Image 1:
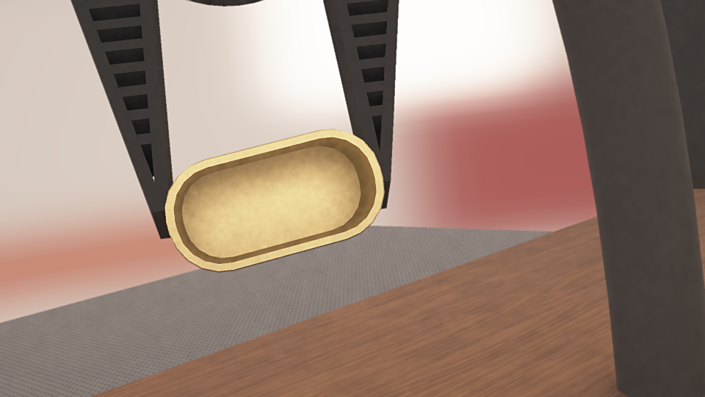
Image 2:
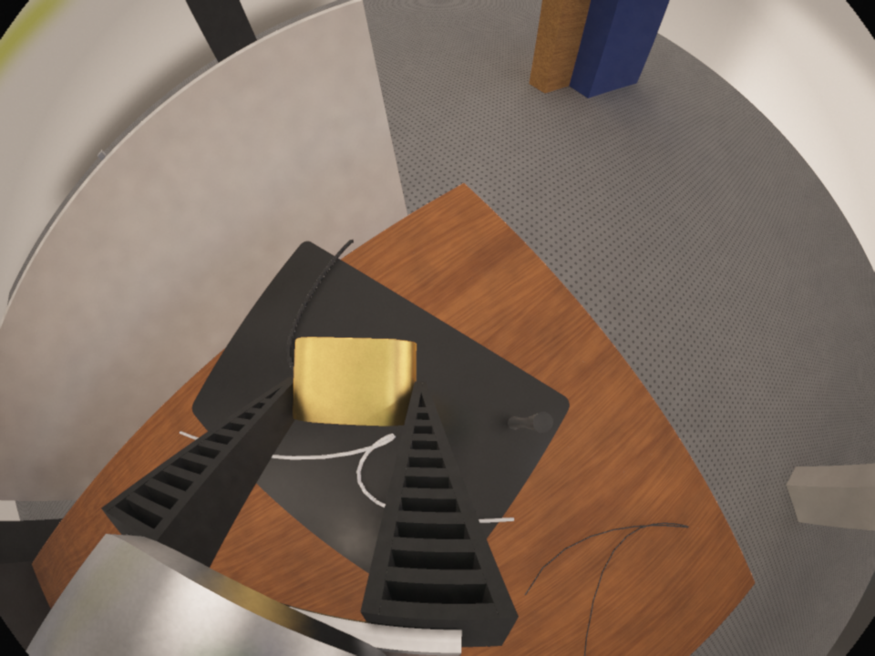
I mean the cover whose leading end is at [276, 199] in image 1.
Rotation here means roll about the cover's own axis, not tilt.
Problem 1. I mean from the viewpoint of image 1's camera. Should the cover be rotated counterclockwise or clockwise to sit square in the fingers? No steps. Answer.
clockwise

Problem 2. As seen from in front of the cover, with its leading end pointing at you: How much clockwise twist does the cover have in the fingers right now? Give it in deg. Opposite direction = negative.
-7

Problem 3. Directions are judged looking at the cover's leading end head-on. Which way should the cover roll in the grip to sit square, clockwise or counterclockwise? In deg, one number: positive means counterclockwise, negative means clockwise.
-7
